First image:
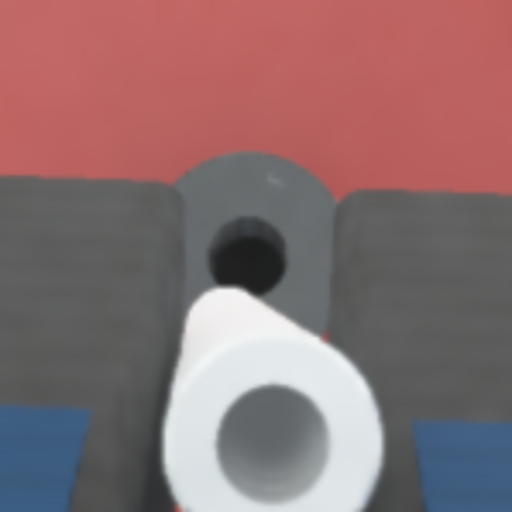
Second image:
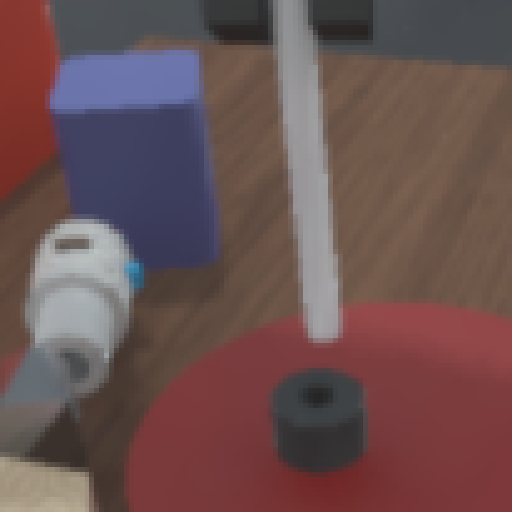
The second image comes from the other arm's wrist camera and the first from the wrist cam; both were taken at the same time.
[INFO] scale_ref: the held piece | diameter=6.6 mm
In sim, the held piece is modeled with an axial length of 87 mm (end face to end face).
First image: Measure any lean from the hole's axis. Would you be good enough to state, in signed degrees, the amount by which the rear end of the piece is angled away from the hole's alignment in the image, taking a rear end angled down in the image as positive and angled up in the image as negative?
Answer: +4°
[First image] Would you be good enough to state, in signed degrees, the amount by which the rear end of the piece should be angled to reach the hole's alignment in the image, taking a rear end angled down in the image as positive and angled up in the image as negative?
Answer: -4°
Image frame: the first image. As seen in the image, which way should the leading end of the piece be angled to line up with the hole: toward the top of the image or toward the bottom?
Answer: bottom
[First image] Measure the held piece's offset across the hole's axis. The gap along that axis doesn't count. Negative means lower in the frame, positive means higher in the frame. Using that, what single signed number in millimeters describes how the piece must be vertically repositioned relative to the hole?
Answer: +6.6 mm
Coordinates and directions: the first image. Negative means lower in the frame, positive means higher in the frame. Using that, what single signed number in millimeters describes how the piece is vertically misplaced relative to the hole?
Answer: -6.6 mm
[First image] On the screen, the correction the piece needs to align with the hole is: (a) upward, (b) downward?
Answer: (a) upward
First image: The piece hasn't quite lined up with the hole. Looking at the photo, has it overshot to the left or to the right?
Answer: It has overshot to the left.
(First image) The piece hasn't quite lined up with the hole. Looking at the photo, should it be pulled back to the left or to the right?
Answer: It should be pulled back to the right.
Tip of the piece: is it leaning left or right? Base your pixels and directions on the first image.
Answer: Left.
